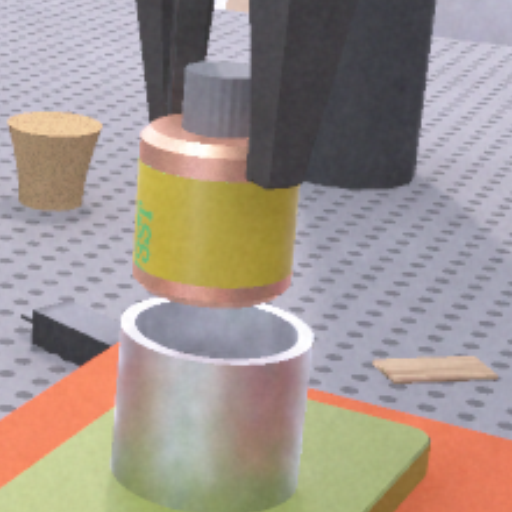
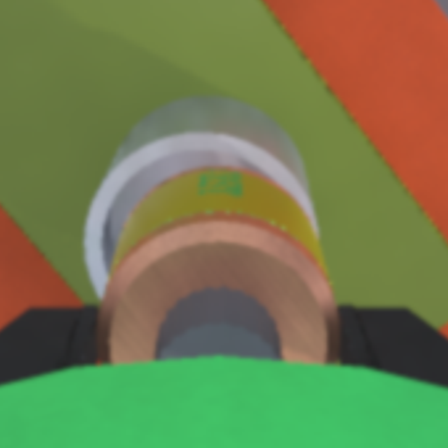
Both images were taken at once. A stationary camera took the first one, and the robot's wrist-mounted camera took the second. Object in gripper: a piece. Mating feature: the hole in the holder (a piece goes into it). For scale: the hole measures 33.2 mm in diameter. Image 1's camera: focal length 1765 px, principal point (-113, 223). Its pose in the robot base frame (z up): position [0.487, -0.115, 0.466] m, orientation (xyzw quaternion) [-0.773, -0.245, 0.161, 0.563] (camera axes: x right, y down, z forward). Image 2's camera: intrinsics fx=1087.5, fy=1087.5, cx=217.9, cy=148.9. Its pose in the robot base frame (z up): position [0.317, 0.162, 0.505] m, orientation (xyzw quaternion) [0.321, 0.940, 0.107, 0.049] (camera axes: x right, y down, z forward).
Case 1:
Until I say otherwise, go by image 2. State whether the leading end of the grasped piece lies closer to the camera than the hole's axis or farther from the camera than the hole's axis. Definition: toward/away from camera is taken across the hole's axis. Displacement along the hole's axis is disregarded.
Closer

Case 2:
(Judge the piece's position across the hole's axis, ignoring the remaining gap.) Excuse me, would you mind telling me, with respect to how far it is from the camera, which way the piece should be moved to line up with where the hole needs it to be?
Farther from the camera

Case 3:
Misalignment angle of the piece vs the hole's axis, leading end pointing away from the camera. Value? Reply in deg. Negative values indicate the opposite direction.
0

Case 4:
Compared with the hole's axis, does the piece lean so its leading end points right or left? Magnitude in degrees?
1° left
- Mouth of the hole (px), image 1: (216, 327)
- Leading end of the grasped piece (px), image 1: (210, 285)
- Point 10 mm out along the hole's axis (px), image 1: (220, 282)
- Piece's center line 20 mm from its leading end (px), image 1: (217, 191)
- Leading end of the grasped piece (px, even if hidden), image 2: (218, 260)
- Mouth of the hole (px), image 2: (201, 246)
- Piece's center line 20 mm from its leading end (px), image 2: (218, 307)
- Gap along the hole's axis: 8 mm
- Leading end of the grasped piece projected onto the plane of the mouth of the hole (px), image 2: (219, 243)
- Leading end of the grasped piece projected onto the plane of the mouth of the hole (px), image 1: (206, 323)
